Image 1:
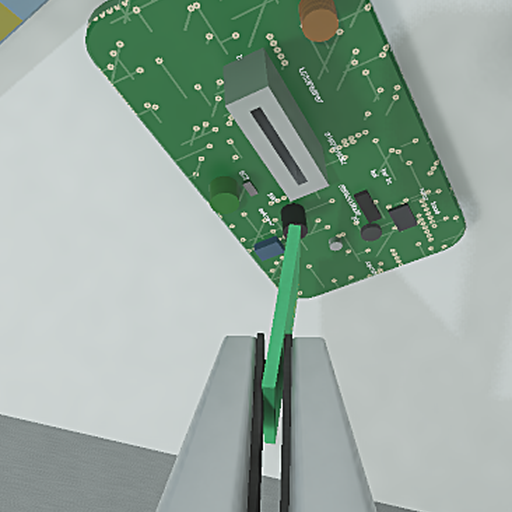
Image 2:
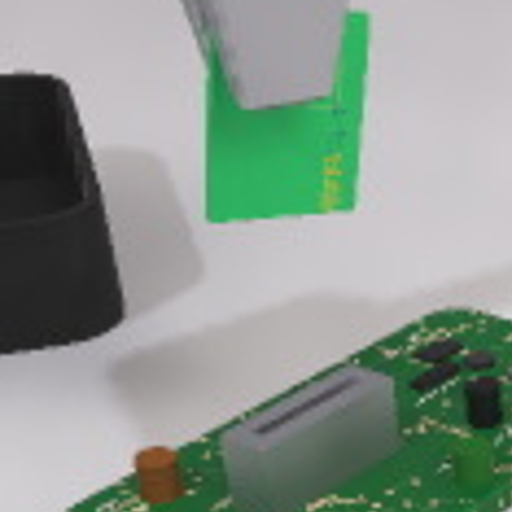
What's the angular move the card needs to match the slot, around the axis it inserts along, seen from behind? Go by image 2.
26.2 degrees counterclockwise

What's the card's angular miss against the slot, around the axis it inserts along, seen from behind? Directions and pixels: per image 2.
26.2 degrees clockwise

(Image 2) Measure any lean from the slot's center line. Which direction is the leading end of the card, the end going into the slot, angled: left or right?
left

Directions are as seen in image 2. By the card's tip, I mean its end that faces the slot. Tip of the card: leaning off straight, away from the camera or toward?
Away

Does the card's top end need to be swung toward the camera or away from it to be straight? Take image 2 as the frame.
The top end needs to be swung away from the camera.
